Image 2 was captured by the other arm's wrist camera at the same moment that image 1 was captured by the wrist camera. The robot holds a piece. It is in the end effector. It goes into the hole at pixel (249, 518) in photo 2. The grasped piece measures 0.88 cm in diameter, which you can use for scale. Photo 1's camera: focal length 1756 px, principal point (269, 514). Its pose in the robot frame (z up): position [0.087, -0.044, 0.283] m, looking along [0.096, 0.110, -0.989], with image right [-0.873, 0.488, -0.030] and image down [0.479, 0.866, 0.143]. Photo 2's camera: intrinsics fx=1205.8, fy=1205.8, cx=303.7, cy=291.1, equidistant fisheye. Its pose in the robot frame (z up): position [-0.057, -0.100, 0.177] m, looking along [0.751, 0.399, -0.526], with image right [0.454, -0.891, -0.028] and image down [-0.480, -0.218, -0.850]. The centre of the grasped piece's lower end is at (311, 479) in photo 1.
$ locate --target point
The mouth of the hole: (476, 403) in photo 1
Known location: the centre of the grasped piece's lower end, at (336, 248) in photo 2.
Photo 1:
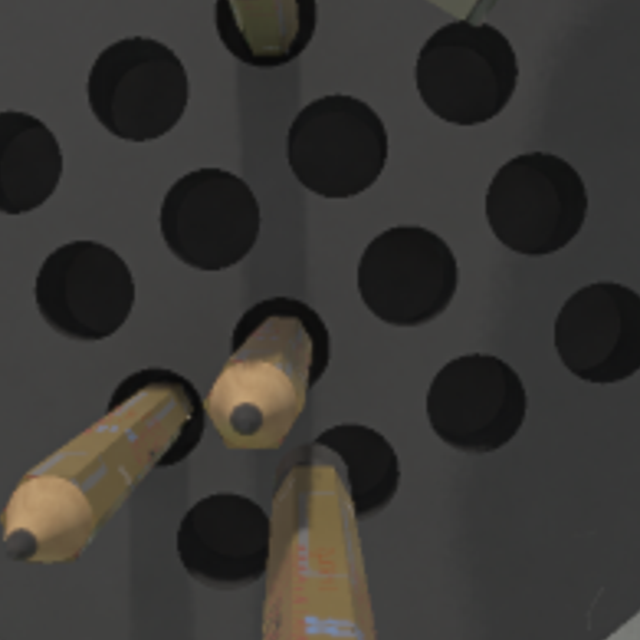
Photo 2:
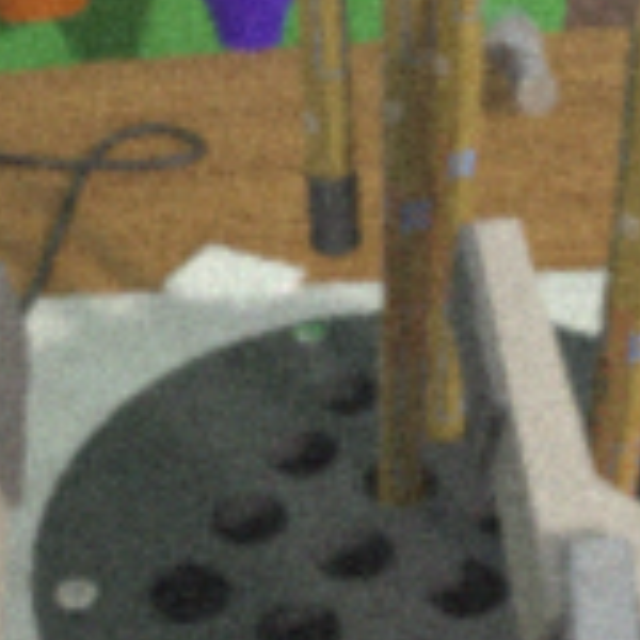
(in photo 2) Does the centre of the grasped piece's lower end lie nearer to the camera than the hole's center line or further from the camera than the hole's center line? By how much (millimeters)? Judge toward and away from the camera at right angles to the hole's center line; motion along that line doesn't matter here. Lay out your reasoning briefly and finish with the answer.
Leading end at (336, 248), hole at (249, 518)
Gap along the axis ≈ 44.8 mm
Pushed straight in, it lands at (339, 454)
Its miss has a component of 59.9 px further from the camera
Scale that way ≈ 3.56 px/mm
Offset = 59.9 / 3.56 = 16.8 mm
Final answer: further, 16.8 mm

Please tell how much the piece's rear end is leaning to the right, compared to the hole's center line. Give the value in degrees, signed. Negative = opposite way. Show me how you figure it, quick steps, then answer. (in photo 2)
Leading end at (336, 248)
30 mm back along its center line: (326, 80)
If it were straight, that would be at (333, 81)
The difference has a component of 6.4 px to the left
At about 6.37 px/mm, that's 6.4 / 6.37 = 1.0 mm
Its rear end leans asin(1.0 / 30) = 2° that way, so its leading end points to the right
Final answer: -2

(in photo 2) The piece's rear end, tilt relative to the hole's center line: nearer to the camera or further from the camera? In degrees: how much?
further, 1 deg
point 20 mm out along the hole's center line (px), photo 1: (489, 416)
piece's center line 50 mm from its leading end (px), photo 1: (315, 569)
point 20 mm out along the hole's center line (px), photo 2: (242, 430)
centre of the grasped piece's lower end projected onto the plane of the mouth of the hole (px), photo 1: (313, 440)

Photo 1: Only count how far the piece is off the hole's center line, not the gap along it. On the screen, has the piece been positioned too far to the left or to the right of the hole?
It has been positioned too far to the left.

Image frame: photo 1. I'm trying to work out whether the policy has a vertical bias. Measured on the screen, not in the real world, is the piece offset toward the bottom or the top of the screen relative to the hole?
Bottom
